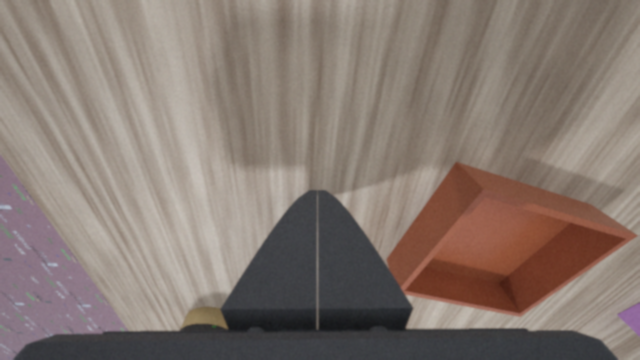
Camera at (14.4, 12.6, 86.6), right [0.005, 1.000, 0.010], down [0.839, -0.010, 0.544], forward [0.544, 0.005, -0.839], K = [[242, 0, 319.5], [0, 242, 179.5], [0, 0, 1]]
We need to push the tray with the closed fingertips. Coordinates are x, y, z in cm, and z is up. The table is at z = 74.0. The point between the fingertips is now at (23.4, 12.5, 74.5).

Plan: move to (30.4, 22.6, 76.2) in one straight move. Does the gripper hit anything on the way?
Yes.

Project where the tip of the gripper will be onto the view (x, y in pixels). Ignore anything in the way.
(457, 287)
